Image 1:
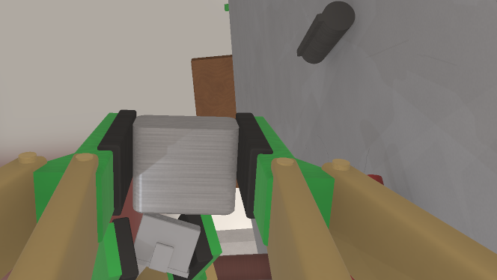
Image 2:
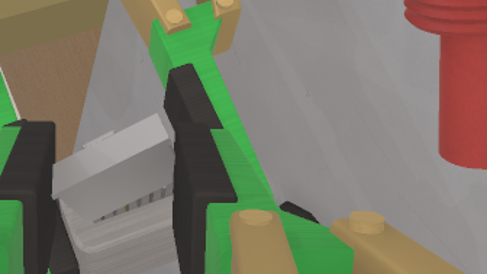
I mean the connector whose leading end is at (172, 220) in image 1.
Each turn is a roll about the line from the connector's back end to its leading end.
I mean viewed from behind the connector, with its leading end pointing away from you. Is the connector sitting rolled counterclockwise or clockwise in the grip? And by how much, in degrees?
counterclockwise, 22°
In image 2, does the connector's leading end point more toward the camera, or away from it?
away
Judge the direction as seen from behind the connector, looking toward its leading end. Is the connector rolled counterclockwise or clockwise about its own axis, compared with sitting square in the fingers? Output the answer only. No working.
counterclockwise
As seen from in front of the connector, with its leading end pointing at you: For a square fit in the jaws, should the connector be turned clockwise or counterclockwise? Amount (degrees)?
counterclockwise, 22°
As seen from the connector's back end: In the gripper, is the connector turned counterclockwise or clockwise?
counterclockwise
